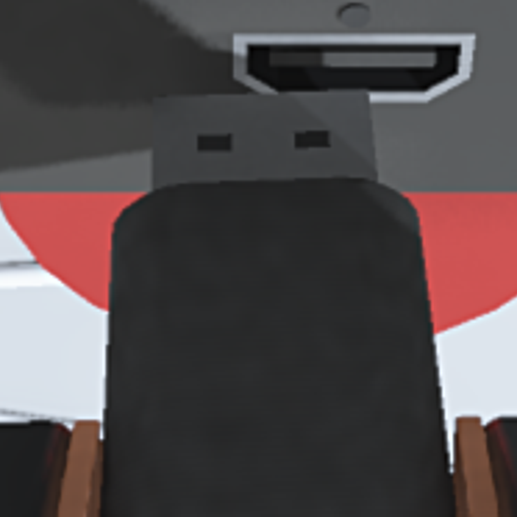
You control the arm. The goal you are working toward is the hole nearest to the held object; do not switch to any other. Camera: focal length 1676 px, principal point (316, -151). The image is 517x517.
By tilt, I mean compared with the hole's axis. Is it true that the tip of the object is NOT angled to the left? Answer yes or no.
no
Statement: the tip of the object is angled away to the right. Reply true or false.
false
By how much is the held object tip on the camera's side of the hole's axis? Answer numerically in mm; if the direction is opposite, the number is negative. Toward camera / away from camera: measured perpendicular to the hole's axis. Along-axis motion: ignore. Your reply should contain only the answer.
-0.8
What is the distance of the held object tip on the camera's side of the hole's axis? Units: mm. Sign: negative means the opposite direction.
-0.8
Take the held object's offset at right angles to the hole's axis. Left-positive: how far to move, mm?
-6.1 mm
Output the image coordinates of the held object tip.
(261, 113)
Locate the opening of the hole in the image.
(352, 68)
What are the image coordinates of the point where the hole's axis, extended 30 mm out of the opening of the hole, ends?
(372, 483)
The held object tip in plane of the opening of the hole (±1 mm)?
no
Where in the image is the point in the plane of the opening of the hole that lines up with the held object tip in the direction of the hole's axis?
(261, 77)
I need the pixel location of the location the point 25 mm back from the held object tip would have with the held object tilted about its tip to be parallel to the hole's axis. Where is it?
(259, 462)
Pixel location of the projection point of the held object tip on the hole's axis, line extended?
(354, 103)
